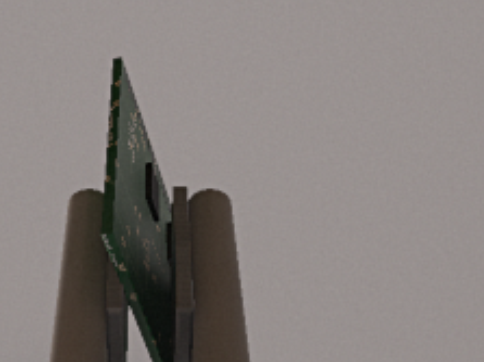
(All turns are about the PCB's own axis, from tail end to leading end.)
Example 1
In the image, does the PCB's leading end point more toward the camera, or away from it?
Away
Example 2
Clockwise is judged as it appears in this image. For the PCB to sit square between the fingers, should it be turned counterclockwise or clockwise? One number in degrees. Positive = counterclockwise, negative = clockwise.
-15
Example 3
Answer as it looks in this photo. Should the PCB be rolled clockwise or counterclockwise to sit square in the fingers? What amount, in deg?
15° clockwise
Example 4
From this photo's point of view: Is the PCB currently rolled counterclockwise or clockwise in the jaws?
Counterclockwise
